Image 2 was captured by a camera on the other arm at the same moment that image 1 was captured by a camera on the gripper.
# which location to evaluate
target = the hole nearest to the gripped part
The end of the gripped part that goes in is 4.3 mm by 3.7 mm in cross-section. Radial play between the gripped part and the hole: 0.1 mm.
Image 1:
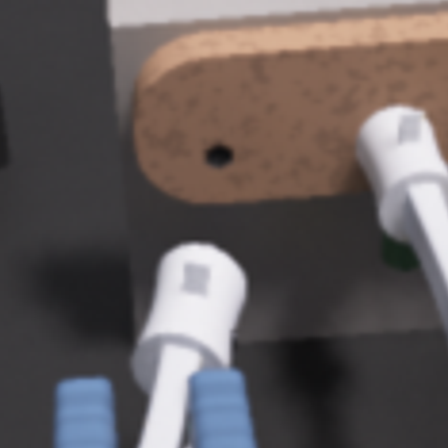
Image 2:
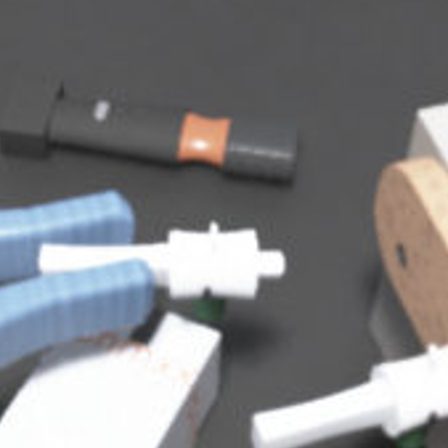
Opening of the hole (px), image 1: (218, 156)
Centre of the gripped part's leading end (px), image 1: (207, 257)
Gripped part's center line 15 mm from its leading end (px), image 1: (185, 346)
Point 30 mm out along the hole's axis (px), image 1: (248, 310)
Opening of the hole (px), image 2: (401, 256)
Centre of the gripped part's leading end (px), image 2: (281, 264)
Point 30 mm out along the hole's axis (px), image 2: (240, 298)
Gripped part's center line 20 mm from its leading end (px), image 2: (165, 265)
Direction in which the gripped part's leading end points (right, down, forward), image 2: [1.00, -0.01, 0.05]
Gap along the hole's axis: 21.2 mm
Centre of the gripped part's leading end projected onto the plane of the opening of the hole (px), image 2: (393, 236)
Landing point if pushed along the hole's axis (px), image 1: (191, 155)
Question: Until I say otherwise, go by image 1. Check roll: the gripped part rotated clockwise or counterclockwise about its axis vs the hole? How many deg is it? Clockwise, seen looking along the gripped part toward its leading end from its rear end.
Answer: Unclear from this view: probably between 35° clockwise and 2° counterclockwise. I'd look again from closer, or from another side.
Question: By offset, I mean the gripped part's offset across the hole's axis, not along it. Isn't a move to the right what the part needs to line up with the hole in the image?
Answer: Yes
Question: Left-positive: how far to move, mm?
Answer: -4.0 mm
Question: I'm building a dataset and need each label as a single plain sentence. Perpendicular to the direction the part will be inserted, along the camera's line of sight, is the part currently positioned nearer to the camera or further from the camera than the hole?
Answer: It is positioned nearer to the camera.
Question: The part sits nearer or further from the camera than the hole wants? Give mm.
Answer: Nearer, 1.1 mm.
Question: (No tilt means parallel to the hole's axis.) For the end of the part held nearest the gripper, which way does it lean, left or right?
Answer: left
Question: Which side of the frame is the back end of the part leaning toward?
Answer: Left
